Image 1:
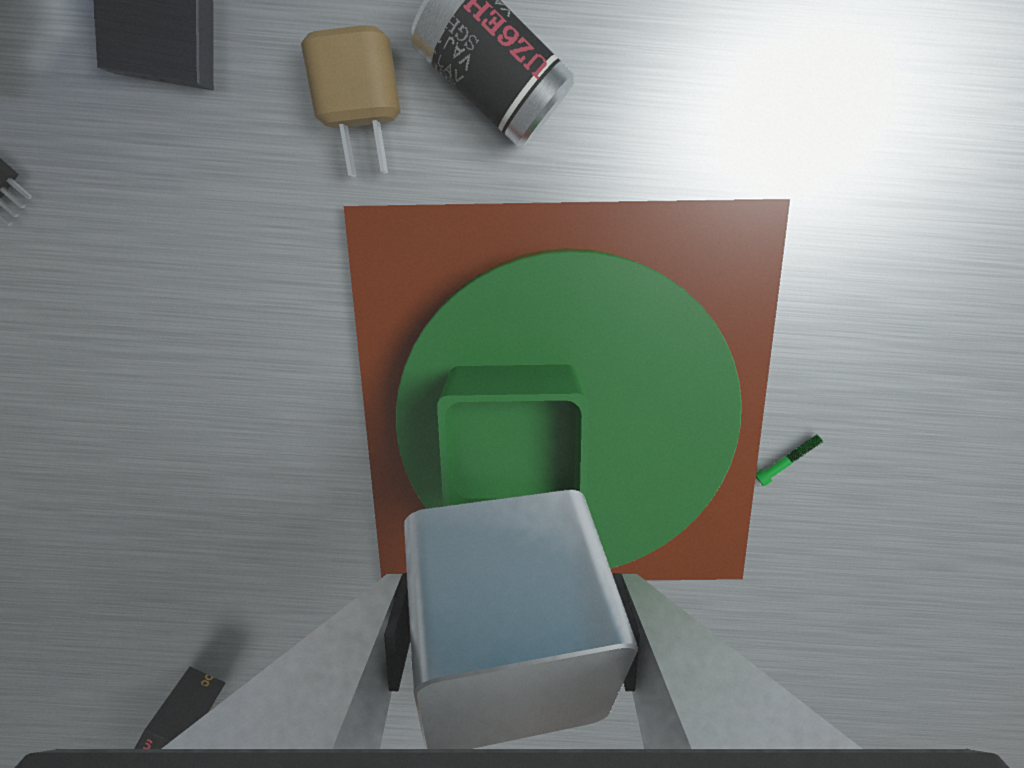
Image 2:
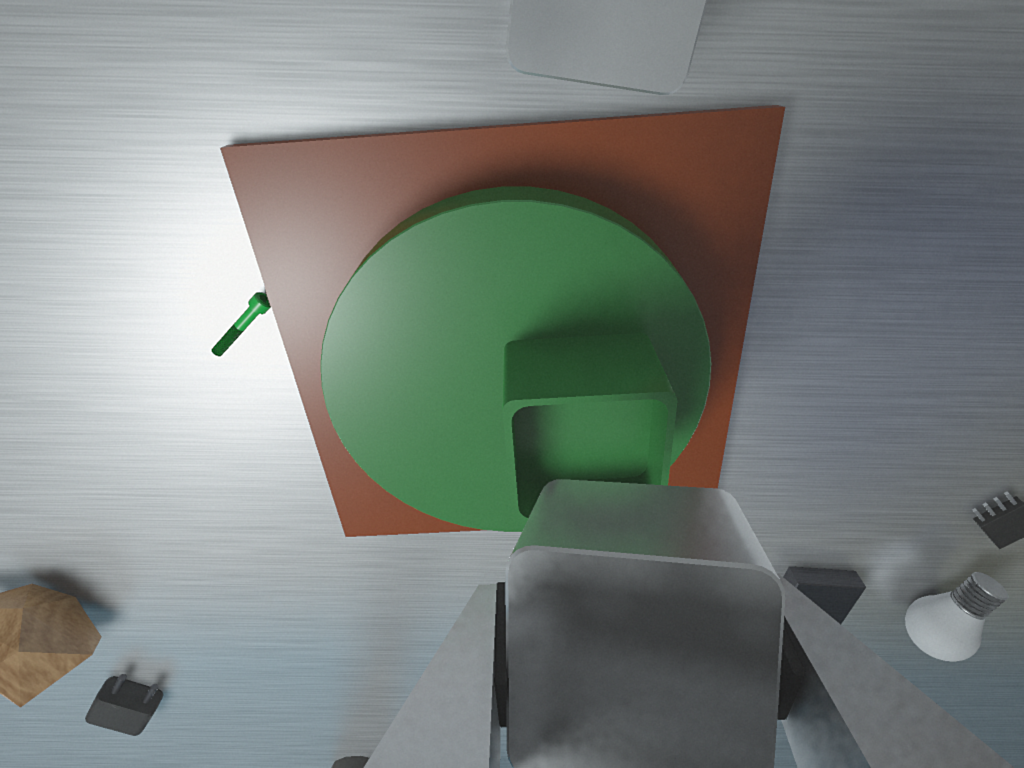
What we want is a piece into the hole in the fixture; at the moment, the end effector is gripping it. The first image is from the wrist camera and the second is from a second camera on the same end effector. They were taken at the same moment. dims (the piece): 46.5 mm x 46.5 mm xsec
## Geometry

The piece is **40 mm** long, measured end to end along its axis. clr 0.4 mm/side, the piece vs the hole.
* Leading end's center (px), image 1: [495, 549]
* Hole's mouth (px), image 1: [514, 464]
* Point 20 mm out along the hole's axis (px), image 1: [514, 491]
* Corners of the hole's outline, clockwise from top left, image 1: [443, 402], [582, 400], [579, 522], [450, 523]
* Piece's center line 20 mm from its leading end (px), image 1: [508, 619]
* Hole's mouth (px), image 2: [588, 463]
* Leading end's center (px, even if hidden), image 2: [634, 574]
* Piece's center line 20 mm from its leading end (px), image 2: [634, 619]
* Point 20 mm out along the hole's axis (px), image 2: [597, 509]
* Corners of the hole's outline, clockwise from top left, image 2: [510, 407], [669, 398], [657, 513], [519, 520]
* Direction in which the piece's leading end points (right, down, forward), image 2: [0.21, -0.13, 0.97]
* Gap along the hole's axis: 46 mm
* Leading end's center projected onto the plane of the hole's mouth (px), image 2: [606, 454]
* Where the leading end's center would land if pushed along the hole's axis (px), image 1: [498, 473]
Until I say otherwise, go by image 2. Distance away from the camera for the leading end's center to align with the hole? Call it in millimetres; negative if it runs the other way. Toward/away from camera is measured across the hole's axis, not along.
3
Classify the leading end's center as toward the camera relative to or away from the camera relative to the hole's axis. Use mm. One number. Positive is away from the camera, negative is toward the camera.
-3
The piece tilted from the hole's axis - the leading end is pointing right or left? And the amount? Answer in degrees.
Right, 6 degrees
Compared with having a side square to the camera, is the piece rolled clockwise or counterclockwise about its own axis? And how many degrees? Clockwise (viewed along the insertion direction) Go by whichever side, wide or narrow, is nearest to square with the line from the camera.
Clockwise, 2 degrees
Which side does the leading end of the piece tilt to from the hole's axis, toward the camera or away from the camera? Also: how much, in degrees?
Away, 26 degrees
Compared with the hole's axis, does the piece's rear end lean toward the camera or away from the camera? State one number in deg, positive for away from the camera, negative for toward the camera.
-26
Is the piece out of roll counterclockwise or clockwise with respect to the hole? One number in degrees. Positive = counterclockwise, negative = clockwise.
-1
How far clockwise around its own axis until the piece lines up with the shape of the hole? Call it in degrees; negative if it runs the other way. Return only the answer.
-1
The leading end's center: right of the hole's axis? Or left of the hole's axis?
Right
